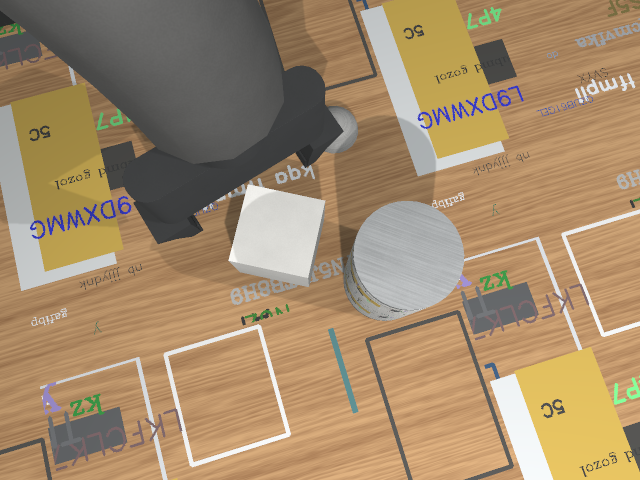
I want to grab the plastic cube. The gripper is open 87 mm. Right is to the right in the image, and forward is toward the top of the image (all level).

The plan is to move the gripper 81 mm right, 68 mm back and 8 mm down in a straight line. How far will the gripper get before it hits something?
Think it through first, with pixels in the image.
Path of the gripper's tip: [250, 191] to [361, 284]
Height above the table: 56 mm to 48 mm
After 27 mm, a finger hits the plastic cube at [230, 254].
Answer: About 27 mm
